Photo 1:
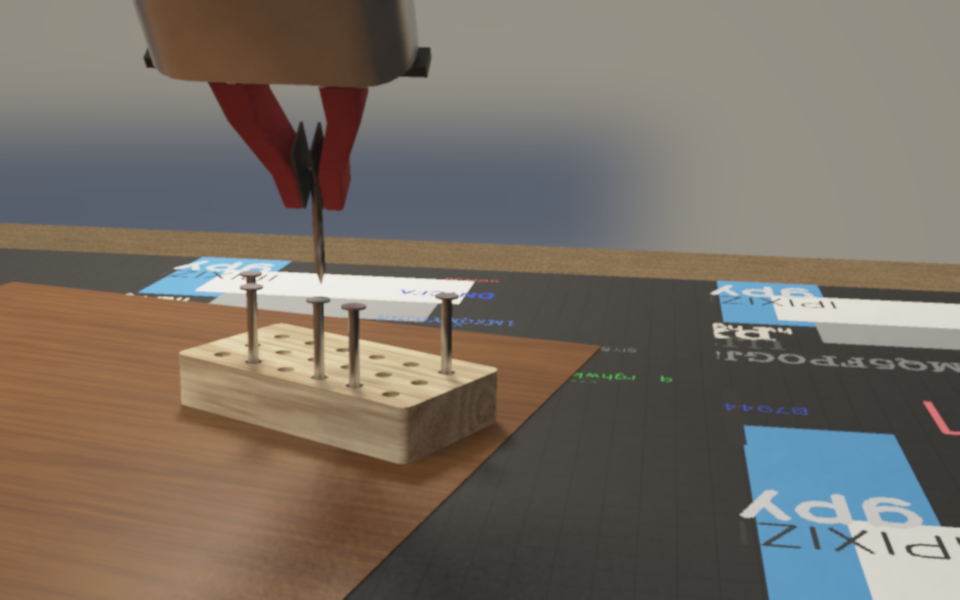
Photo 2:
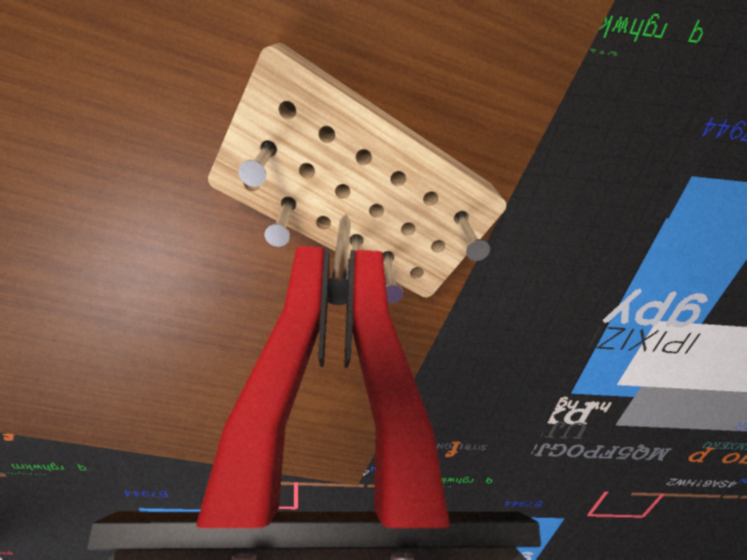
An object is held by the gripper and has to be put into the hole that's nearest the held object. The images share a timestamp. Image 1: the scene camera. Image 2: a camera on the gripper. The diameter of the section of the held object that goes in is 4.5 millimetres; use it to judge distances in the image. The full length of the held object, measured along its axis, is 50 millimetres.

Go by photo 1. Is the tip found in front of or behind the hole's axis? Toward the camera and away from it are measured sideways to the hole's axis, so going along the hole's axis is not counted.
behind
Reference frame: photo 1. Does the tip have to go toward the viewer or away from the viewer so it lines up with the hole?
toward
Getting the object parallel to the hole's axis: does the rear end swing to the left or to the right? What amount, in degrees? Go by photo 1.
2 degrees right
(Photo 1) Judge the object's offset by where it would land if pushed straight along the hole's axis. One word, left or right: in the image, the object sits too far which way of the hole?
right
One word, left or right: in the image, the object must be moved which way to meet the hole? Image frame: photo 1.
left
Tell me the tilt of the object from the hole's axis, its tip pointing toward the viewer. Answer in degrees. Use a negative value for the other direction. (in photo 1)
-3
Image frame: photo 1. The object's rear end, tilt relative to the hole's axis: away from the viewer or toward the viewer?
toward
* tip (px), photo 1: [321, 284]
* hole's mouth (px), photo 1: [315, 359]
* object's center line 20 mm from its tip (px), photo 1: [318, 238]
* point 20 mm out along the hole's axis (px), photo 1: [314, 314]
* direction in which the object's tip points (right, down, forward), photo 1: [0.01, 0.96, 0.28]
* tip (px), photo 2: [345, 214]
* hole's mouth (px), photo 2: [342, 191]
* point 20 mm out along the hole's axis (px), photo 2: [341, 208]
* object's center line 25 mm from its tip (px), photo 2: [342, 247]
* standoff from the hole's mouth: 32.3 mm
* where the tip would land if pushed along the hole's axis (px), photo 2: [347, 185]
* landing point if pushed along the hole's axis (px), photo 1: [322, 357]
